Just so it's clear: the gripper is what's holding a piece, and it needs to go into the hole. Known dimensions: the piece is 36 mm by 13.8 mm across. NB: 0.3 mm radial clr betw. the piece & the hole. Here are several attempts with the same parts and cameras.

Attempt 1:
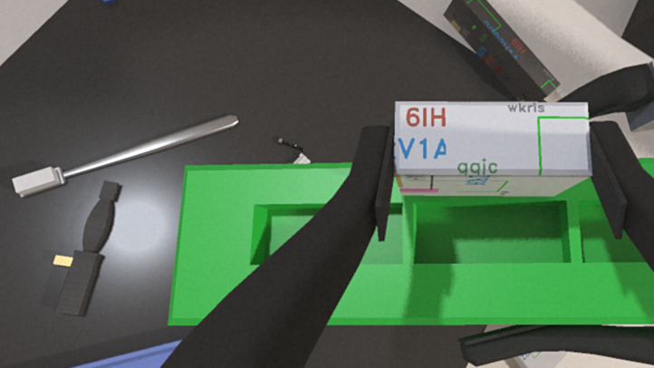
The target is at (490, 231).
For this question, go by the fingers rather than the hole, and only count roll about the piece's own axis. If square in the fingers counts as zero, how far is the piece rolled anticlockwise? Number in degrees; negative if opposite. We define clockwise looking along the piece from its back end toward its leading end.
-1

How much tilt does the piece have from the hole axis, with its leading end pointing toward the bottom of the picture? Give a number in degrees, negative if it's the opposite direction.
-1

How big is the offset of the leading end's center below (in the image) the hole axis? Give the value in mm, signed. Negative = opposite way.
-15.1
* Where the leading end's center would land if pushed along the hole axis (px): (476, 169)

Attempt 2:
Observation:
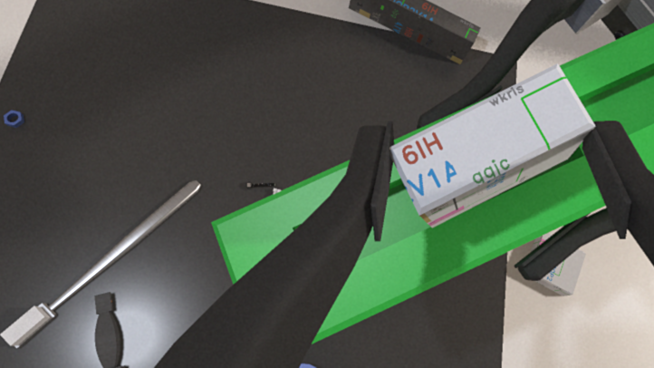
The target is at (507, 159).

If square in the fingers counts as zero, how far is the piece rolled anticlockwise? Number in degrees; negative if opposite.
26

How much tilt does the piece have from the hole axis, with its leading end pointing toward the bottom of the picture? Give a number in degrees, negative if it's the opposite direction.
2

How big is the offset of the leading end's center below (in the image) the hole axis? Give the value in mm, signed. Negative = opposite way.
3.6
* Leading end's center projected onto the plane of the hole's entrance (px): (483, 173)

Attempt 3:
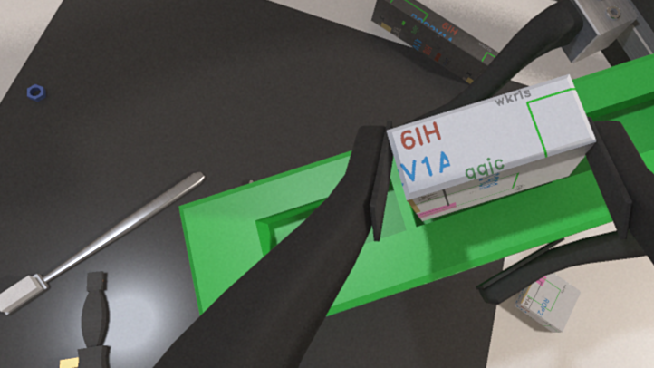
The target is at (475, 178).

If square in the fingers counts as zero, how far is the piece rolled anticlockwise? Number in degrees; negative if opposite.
16

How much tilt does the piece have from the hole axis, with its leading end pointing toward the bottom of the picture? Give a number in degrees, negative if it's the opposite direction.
1

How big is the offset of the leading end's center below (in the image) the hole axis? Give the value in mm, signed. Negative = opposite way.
0.3
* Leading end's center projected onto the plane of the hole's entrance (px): (484, 178)

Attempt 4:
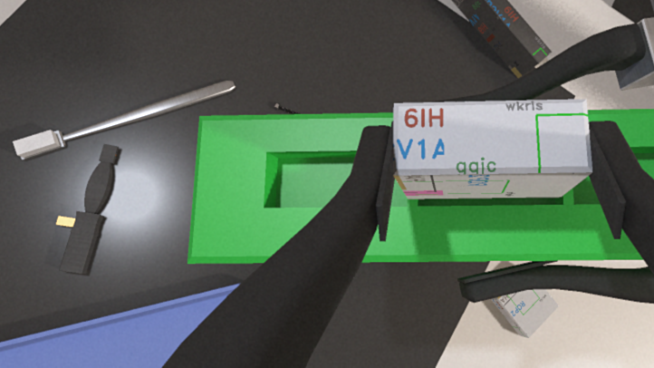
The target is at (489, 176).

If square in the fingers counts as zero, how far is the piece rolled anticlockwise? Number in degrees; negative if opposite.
0

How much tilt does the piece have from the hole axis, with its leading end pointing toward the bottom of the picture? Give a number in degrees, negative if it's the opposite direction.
3

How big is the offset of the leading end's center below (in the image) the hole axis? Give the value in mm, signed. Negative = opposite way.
-0.7
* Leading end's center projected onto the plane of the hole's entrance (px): (480, 174)
